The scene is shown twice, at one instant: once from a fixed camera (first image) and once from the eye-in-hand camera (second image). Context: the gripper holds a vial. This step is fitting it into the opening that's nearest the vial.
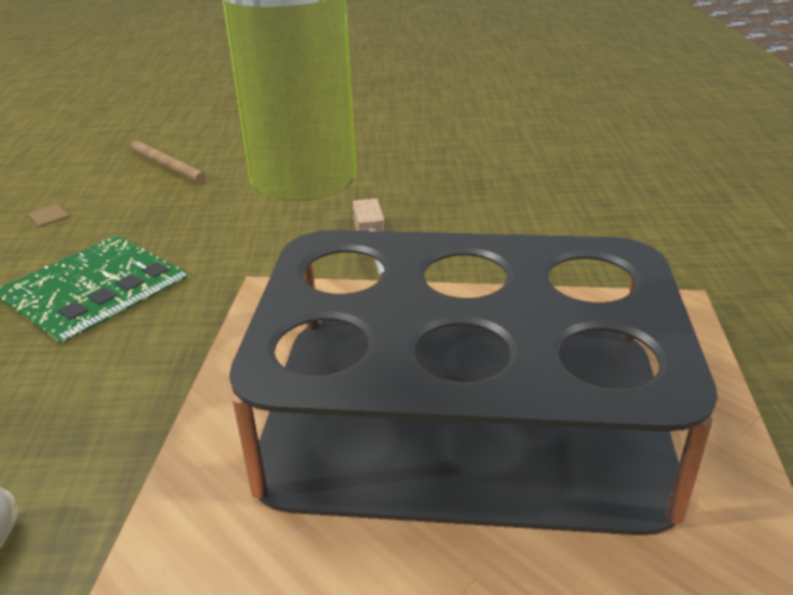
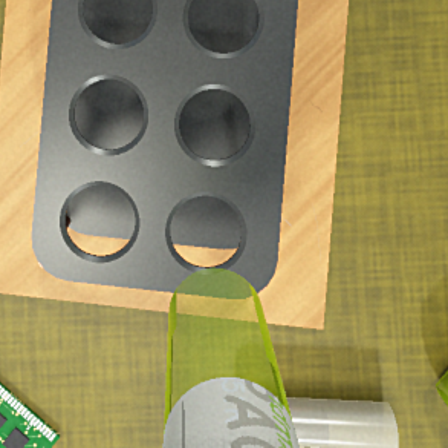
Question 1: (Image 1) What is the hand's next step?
It's lined up and straight, so slide it straight in.
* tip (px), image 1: [303, 179]
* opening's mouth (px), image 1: [321, 342]
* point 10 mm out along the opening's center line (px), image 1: [318, 314]
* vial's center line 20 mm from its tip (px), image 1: [295, 101]
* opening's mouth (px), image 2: [206, 233]
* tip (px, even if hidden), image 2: [215, 313]
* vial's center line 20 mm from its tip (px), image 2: [220, 361]
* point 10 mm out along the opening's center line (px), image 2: [207, 245]
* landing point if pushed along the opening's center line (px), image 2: [206, 233]
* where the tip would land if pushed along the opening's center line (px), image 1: [321, 342]
